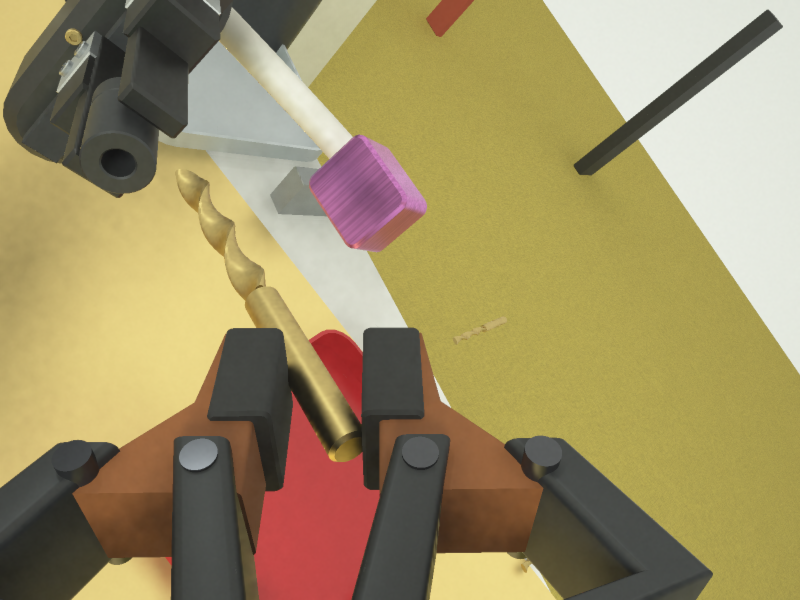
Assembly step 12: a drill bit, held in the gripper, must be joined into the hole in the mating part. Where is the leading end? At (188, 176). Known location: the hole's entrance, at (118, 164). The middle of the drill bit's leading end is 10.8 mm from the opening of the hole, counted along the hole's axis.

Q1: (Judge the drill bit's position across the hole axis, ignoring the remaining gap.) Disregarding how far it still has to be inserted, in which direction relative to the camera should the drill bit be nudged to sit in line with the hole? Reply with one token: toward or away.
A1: away
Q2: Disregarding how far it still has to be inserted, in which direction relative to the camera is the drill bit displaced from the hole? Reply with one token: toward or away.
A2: toward
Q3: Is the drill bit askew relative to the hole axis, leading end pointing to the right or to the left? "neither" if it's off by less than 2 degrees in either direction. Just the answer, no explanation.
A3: Left
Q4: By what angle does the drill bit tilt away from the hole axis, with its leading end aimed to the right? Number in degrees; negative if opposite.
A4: -16
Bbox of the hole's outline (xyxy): [100, 150, 135, 177]
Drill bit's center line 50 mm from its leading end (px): (273, 319)
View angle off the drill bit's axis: 33 degrees
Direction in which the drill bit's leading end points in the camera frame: [-0.49, -0.61, 0.63]
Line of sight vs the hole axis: 31 degrees
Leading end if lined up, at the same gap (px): (114, 190)
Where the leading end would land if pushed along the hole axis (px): (188, 151)
